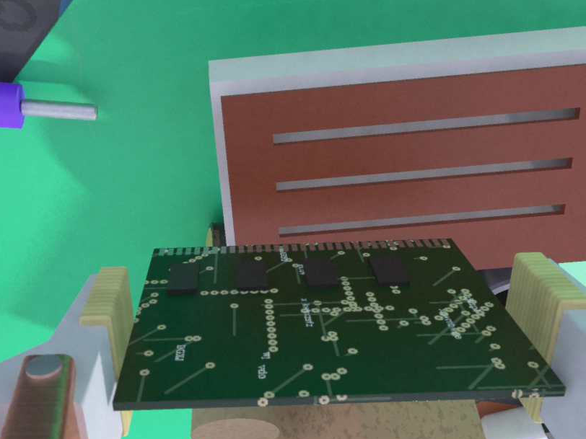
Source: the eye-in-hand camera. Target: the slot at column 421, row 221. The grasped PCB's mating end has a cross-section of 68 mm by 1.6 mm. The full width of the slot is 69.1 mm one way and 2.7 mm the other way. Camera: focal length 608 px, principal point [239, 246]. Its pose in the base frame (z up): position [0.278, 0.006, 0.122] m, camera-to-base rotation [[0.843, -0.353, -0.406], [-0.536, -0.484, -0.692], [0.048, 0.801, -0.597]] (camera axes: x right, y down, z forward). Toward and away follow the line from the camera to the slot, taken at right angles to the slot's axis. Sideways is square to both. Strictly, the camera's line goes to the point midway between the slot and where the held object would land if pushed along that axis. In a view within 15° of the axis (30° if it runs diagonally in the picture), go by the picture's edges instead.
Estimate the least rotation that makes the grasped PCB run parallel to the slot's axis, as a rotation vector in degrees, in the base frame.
[0, 0, 0]
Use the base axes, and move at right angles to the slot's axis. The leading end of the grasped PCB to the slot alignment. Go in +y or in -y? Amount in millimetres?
14.6 mm -y
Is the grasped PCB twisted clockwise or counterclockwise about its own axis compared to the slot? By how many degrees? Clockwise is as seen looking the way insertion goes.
3° clockwise
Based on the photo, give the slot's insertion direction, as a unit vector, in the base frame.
[-0.22, -0.41, -0.88]
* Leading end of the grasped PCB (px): [302, 246]
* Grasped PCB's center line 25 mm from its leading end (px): [315, 302]
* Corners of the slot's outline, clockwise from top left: [280, 227], [564, 204], [563, 214], [280, 237]
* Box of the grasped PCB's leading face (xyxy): [159, 238, 445, 254]
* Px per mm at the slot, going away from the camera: 3.6
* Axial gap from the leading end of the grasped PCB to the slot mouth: 9.8 mm
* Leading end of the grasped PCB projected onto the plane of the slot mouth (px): [298, 229]
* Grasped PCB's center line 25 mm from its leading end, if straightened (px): [315, 302]
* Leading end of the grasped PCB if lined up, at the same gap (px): [432, 237]
